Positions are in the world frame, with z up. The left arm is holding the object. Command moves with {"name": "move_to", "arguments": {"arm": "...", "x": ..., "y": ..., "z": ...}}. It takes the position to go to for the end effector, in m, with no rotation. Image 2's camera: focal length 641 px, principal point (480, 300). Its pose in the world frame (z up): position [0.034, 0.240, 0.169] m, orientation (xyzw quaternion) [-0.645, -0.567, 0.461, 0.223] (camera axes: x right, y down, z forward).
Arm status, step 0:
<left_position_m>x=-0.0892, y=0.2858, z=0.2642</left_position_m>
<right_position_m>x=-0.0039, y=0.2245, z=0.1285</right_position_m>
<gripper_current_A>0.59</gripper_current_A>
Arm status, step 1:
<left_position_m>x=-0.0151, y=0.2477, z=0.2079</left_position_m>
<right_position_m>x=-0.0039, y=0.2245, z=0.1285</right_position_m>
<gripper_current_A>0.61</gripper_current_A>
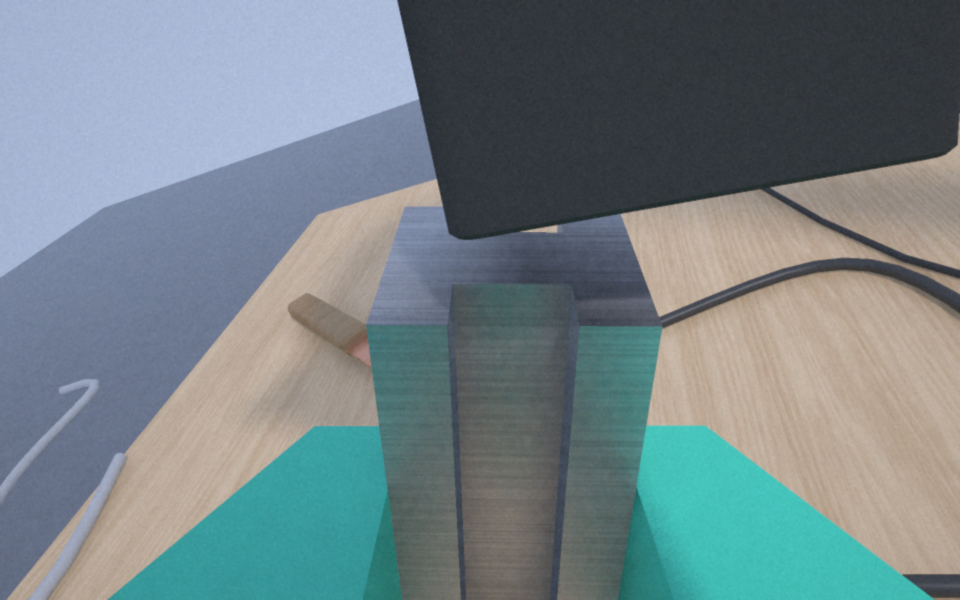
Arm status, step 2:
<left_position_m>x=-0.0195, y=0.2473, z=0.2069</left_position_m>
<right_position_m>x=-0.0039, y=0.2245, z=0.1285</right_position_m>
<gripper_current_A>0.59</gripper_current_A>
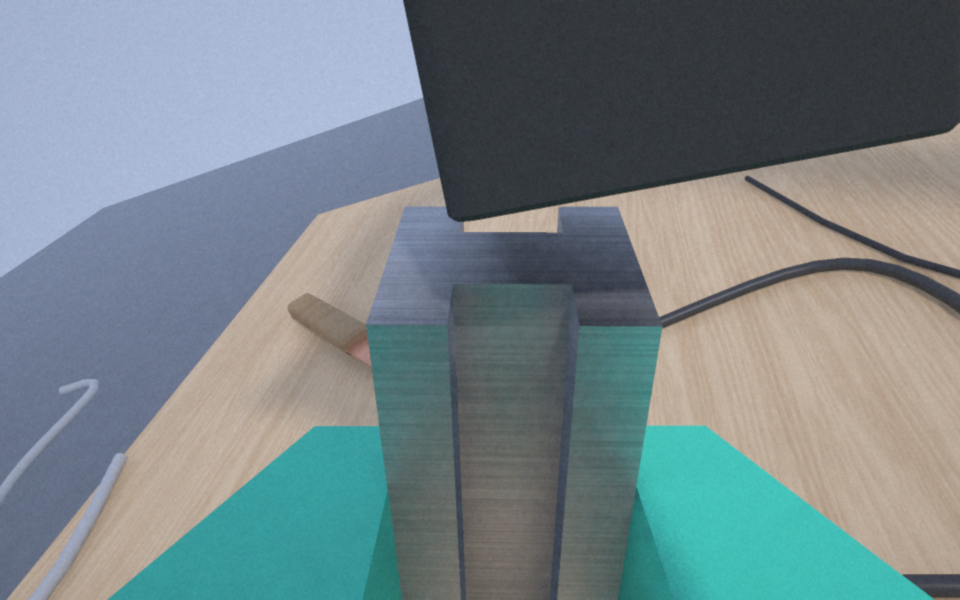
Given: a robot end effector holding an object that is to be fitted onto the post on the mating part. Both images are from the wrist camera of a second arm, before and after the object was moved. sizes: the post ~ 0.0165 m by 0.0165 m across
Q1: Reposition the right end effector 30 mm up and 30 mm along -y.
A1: {"name": "move_to", "arguments": {"arm": "right", "x": -0.0039, "y": 0.1945, "z": 0.1585}}
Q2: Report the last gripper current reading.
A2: 0.59 A
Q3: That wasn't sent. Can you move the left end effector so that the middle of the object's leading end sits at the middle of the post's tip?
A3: {"name": "move_to", "arguments": {"arm": "left", "x": -0.0188, "y": 0.2373, "z": 0.2036}}
